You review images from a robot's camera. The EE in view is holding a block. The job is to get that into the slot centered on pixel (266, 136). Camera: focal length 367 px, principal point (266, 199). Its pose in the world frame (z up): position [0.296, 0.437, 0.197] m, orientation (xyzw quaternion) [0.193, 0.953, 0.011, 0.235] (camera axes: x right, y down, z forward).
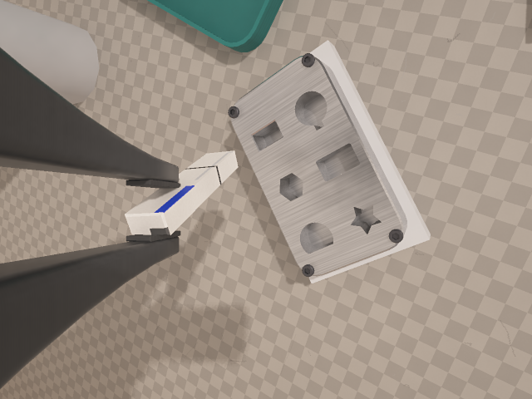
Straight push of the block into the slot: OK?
No. Swing the block's rear end 17° toward the top of the picture and 11° further from the camera, pivoting on its tip. Turn it 24° anticlockwise, as seen from its rear end. Move the block 12.7 mm toward the top of the picture and 1.2 mm nearer to the camera. Then guide it straight in.

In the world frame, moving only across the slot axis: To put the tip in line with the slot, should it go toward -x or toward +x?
-x

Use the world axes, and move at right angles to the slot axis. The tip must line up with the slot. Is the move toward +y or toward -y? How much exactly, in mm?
10.8 mm -y

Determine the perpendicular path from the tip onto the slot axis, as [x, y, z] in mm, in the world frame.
[-6.8, -10.8, 0.0]

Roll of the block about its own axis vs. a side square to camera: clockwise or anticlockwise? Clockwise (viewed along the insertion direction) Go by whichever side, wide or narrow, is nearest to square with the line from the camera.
clockwise

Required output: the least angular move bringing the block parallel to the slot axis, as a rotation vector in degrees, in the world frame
[20, 2, 0]
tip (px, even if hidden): (222, 159)
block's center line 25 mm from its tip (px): (199, 179)
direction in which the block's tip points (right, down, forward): [0.27, -0.41, 0.87]
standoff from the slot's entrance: 42.7 mm
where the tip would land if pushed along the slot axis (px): (264, 158)
